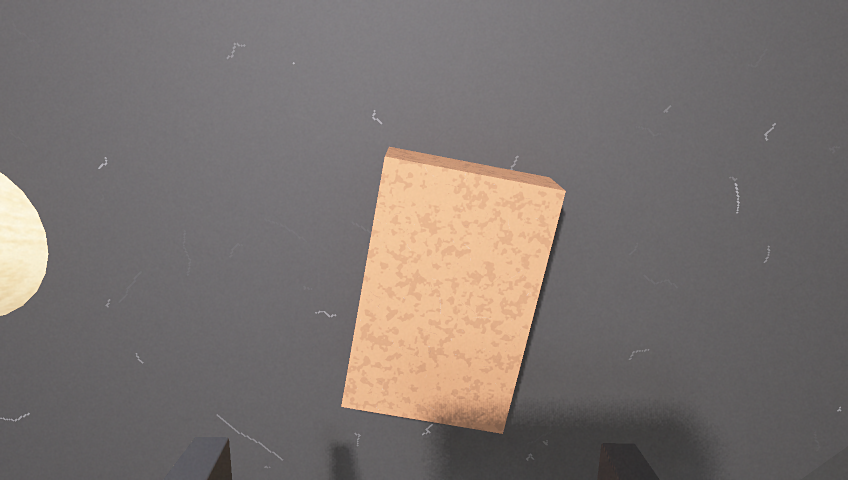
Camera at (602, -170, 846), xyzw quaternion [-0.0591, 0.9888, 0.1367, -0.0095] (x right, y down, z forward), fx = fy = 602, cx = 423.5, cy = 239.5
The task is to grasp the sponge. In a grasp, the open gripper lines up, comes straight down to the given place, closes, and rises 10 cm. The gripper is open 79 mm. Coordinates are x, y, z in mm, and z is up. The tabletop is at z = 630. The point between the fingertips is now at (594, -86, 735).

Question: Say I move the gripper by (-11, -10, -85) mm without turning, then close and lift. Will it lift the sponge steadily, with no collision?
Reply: Yes

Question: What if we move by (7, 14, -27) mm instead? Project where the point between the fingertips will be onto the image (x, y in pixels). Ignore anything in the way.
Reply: (383, 451)

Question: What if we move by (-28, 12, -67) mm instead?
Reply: (496, 381)
